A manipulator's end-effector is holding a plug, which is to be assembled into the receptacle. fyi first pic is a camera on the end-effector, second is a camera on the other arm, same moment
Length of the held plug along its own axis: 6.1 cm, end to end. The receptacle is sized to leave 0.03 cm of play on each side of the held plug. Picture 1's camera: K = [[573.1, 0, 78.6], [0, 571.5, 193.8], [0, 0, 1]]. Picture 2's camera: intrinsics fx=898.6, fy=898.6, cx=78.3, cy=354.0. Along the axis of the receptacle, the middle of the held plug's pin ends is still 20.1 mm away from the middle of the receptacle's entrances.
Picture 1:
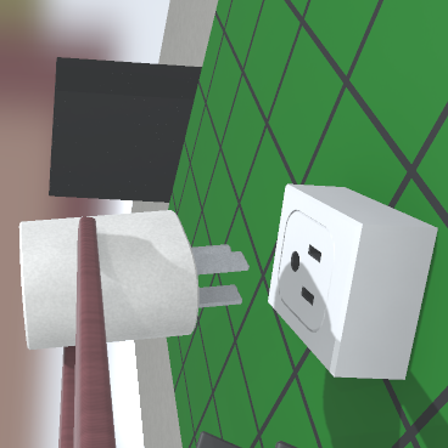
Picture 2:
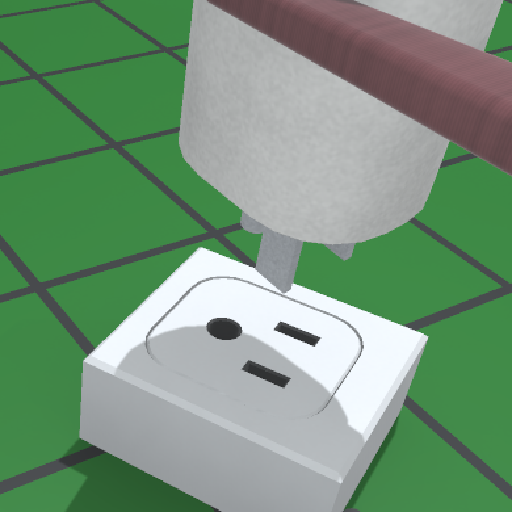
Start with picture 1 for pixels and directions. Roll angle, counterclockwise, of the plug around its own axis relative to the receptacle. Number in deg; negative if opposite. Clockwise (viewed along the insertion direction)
-21
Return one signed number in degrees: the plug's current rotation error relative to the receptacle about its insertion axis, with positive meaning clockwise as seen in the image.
21
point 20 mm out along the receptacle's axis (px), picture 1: (235, 264)
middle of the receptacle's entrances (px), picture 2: (254, 341)
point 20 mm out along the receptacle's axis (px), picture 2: (275, 245)
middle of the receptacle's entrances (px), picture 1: (303, 268)
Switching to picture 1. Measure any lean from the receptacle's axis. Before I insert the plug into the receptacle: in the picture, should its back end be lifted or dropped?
Lifted
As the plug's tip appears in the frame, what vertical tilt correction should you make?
Tip tilted down
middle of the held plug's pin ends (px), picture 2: (280, 246)
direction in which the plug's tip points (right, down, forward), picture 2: [-0.01, 0.65, 0.76]
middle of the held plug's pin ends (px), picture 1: (236, 265)
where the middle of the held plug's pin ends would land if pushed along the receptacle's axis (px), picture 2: (258, 343)
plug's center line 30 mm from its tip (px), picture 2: (319, 77)
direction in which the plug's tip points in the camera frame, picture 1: [0.99, -0.08, 0.08]
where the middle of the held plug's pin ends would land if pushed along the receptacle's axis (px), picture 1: (304, 268)
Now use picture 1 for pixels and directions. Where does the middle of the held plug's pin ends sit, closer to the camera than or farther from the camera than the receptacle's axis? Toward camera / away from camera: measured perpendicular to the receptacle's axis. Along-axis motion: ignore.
closer
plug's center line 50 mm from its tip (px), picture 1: (62, 280)
